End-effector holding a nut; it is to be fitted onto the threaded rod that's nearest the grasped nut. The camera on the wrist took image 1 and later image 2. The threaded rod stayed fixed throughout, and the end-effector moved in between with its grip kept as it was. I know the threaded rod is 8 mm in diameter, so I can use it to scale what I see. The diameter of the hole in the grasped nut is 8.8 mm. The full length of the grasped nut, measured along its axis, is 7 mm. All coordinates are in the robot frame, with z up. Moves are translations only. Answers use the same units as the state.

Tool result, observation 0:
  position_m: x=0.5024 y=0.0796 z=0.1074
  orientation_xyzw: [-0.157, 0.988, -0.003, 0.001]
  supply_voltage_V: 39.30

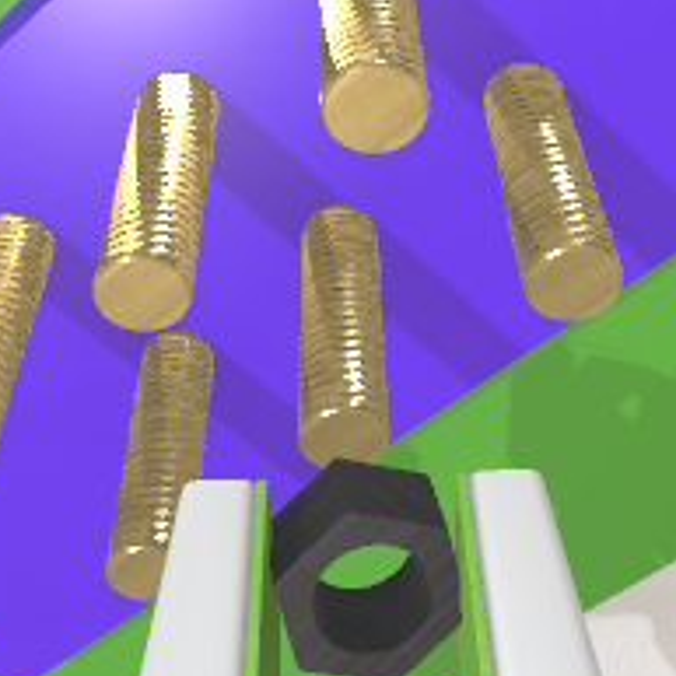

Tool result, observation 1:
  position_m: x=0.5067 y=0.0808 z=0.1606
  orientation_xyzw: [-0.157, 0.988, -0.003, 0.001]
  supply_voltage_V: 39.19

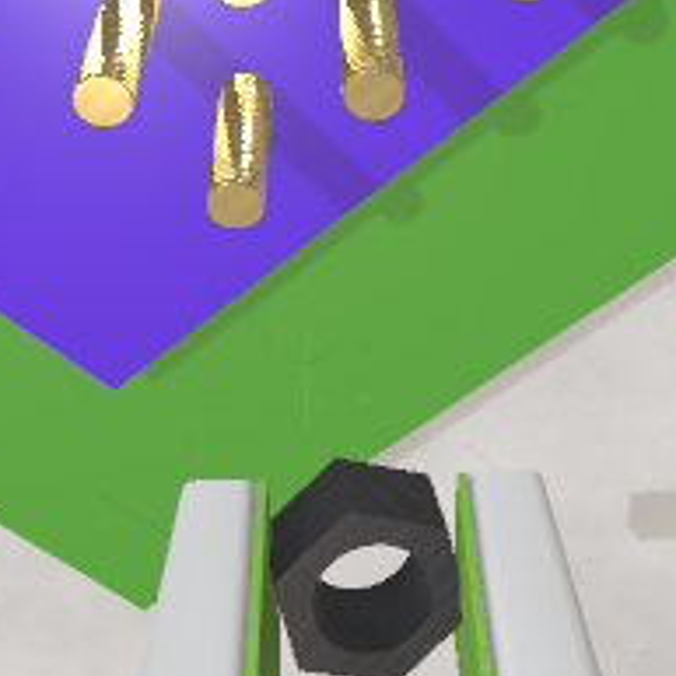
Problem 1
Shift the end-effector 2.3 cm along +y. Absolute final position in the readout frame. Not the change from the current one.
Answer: x=0.5067 y=0.1038 z=0.1606
